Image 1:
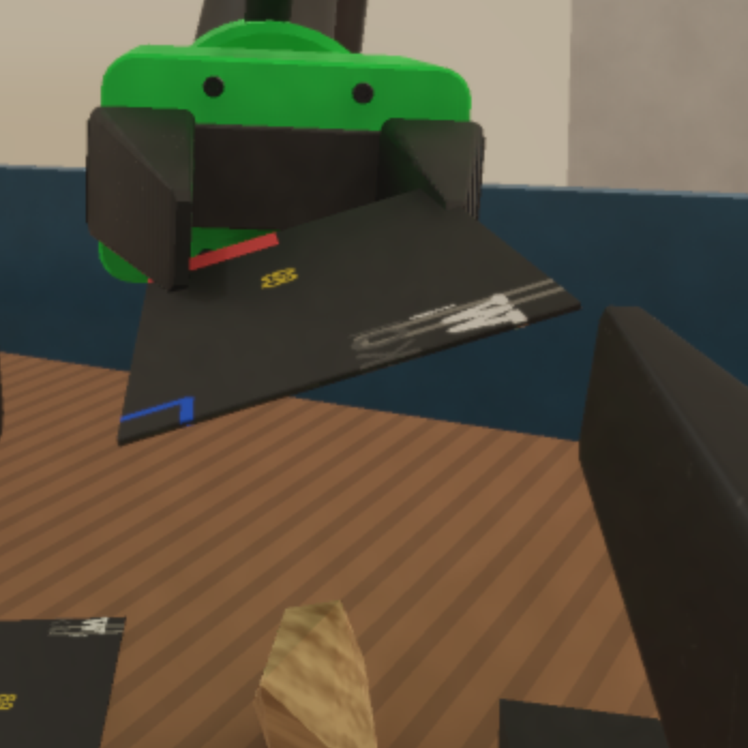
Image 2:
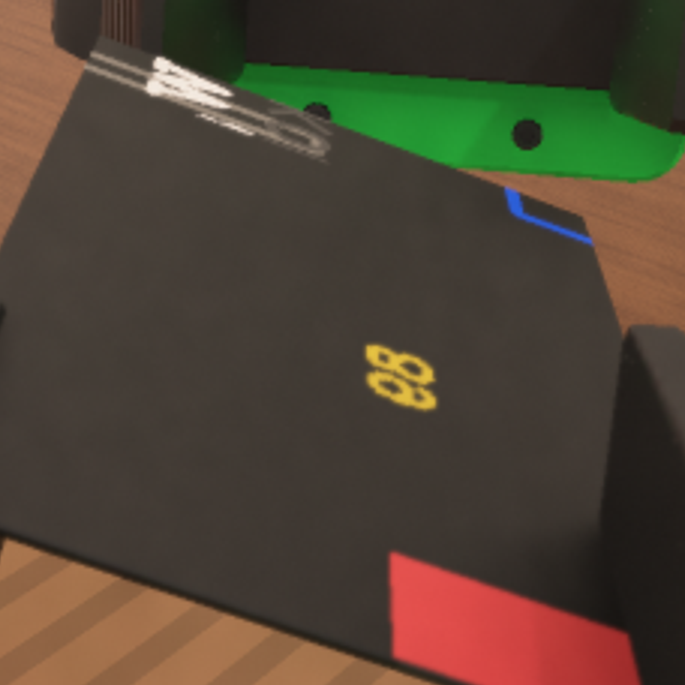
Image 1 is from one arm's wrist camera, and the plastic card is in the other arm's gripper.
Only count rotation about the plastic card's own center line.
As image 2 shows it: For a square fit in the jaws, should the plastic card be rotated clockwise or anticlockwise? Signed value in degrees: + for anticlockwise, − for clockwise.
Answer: 19
